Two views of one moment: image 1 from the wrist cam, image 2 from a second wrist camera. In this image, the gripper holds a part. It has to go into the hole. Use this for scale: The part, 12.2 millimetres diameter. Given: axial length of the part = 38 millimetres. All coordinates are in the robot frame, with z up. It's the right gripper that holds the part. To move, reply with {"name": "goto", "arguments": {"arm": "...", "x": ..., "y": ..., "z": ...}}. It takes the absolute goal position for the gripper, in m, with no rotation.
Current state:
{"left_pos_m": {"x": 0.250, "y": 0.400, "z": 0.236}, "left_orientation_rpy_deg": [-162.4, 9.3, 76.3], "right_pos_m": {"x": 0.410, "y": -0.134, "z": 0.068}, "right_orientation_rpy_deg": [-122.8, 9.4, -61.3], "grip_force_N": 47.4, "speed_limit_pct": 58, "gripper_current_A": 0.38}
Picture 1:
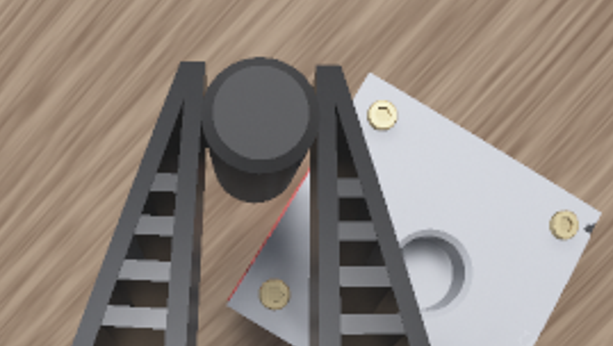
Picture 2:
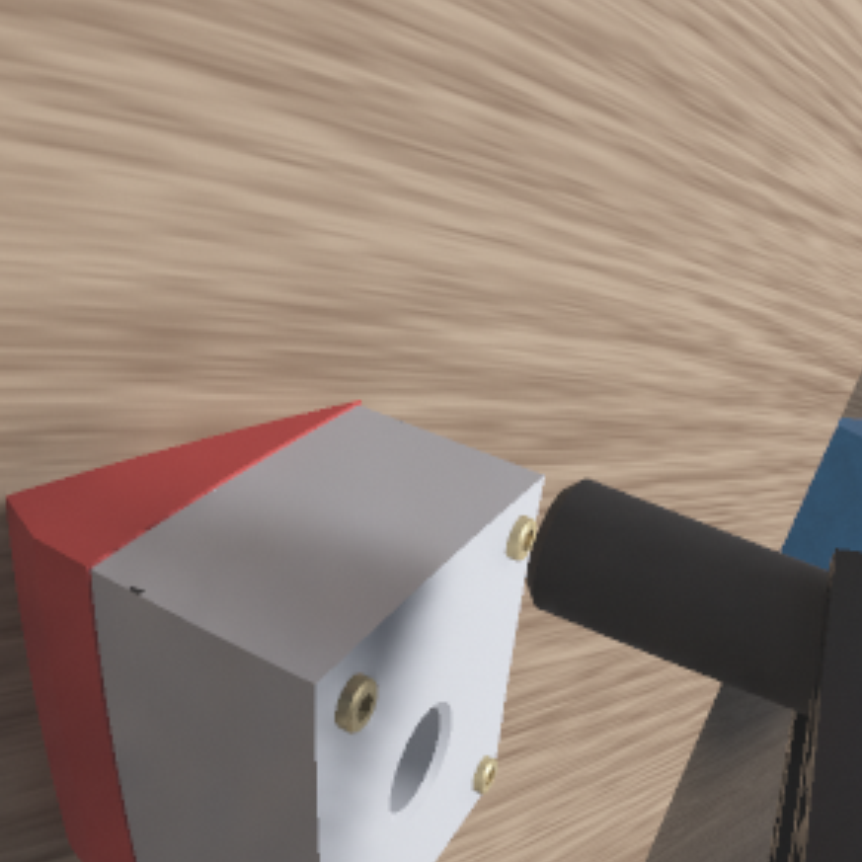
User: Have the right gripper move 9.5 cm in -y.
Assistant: {"name": "goto", "arguments": {"arm": "right", "x": 0.410, "y": -0.229, "z": 0.068}}

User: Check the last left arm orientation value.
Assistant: [-162.4, 9.3, 76.3]
